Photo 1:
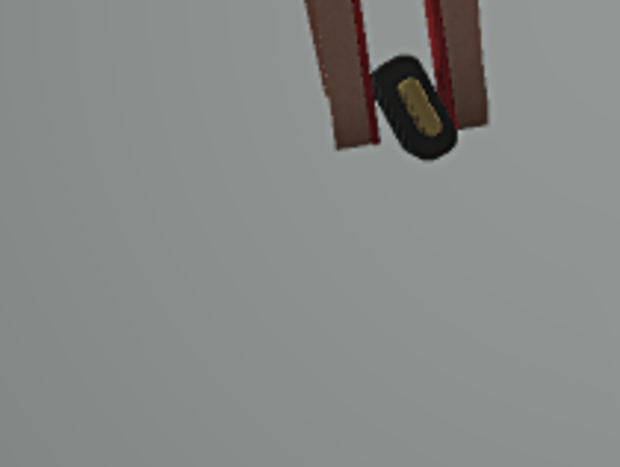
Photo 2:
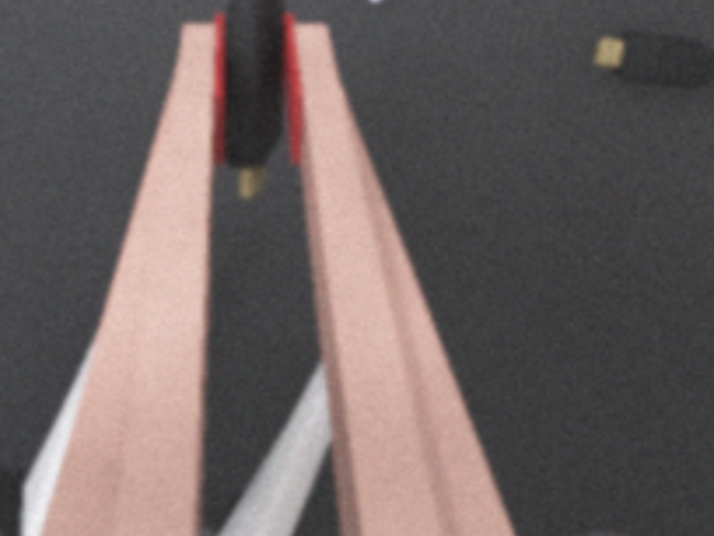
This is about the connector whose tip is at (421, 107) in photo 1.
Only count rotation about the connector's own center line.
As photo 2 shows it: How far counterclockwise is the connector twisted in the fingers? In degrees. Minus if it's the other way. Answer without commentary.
-20
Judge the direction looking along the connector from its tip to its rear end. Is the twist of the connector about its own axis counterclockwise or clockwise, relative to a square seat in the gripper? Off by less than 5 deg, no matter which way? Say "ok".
Counterclockwise
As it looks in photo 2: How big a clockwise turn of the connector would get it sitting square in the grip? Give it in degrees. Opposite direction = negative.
-20
